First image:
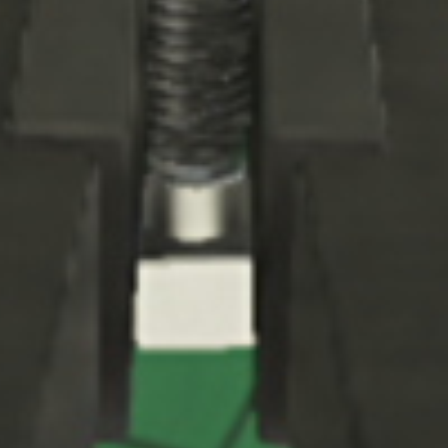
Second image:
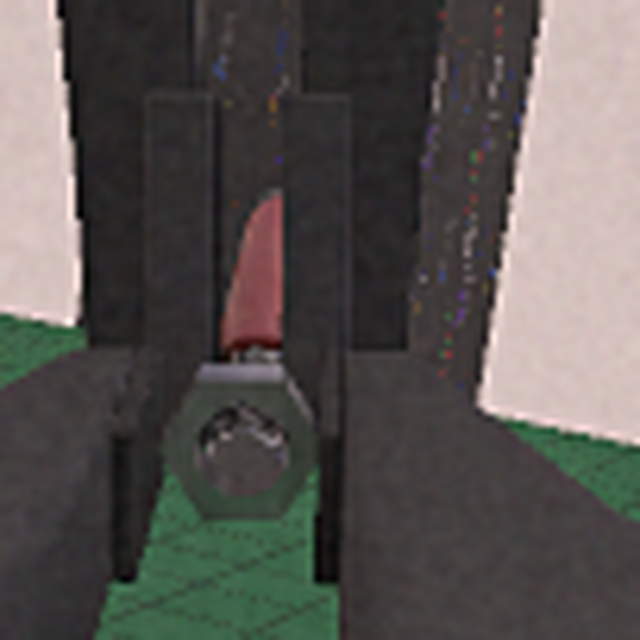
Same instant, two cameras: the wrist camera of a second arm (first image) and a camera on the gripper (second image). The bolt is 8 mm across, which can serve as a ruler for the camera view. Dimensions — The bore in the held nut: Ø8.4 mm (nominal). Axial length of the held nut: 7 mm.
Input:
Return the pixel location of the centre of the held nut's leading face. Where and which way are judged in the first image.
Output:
(194, 199)

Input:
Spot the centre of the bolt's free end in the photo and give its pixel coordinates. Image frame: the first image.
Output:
(196, 155)

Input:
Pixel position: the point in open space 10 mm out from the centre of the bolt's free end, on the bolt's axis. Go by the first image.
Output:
(194, 271)

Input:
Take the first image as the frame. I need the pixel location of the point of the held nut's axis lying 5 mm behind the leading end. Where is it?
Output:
(196, 261)

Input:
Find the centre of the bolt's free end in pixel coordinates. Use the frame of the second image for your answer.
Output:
(243, 469)

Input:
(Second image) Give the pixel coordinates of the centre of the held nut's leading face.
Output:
(242, 431)

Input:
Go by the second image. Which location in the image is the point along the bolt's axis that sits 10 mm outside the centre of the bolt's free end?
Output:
(237, 505)

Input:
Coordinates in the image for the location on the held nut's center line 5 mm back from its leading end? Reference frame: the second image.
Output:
(242, 445)

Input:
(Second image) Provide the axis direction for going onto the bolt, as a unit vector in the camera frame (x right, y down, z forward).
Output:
[0.04, -0.29, 0.96]

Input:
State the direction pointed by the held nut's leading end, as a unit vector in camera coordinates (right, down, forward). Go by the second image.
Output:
[-0.01, -0.25, 0.97]

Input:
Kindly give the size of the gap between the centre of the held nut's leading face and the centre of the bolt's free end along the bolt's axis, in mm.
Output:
0.6 mm

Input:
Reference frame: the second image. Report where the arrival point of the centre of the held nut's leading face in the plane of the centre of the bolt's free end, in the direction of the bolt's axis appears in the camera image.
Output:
(242, 429)

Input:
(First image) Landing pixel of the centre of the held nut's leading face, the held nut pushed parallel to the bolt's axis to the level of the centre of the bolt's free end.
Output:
(194, 192)

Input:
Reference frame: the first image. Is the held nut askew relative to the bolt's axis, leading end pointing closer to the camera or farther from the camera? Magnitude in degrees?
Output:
farther, 3 degrees

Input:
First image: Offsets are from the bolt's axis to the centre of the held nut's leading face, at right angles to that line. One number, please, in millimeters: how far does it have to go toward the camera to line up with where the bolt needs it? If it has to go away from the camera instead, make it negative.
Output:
-3.9 mm
